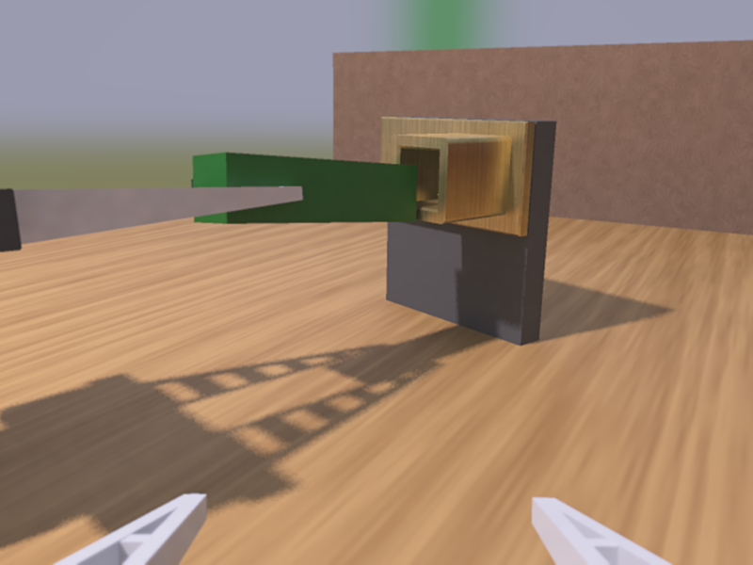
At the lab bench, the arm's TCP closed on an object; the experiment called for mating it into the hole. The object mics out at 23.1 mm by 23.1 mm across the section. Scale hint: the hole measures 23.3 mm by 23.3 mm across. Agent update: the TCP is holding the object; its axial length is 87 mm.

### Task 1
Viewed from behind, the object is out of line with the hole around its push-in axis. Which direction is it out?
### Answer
Counterclockwise
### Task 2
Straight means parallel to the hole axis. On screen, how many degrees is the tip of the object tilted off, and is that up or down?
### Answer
5.2°, down
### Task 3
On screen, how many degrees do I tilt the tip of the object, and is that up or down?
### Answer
5.2°, up
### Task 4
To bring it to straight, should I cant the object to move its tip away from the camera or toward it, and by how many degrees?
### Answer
Tip toward the camera, 2.4°
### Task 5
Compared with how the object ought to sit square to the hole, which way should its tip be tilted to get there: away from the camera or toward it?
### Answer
Toward it
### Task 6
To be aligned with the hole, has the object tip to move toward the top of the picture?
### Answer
yes
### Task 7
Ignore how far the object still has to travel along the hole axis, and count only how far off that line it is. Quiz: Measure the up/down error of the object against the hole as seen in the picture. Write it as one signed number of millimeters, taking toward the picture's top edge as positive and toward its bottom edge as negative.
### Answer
-5.8 mm
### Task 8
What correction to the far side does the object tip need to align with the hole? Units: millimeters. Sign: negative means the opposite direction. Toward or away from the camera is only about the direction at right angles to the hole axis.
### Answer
-11.2
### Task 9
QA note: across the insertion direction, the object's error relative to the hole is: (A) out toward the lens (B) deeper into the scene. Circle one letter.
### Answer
B
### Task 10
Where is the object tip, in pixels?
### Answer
[397, 194]
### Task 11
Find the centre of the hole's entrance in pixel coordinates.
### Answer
[416, 178]
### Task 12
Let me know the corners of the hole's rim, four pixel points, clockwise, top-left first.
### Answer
[398, 147], [438, 151], [436, 210], [397, 203]
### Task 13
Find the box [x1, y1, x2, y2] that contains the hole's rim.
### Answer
[397, 147, 438, 210]
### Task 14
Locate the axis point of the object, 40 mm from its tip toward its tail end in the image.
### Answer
[321, 191]
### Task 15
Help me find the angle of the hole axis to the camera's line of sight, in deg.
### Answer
46.7°
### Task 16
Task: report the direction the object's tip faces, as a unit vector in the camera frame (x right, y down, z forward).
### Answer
[0.74, -0.07, 0.67]
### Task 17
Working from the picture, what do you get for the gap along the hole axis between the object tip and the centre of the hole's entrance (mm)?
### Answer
1.6 mm
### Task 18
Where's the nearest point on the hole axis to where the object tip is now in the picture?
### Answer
[414, 178]
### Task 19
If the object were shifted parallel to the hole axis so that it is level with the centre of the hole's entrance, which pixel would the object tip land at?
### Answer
[399, 193]
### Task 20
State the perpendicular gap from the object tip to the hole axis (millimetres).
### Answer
12.6 mm
